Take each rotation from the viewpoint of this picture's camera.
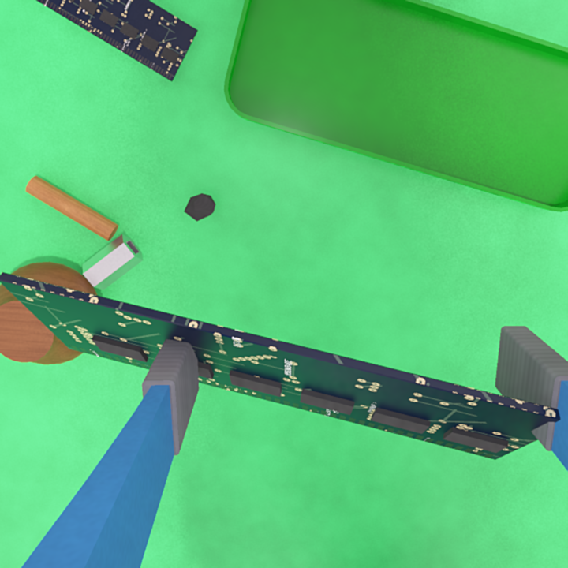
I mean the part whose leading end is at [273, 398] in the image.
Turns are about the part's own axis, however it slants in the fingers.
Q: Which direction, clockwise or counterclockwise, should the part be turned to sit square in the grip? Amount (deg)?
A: 15° counterclockwise
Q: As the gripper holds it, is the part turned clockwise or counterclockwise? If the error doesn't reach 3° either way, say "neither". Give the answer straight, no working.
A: clockwise
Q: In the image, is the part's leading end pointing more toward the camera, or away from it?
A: away
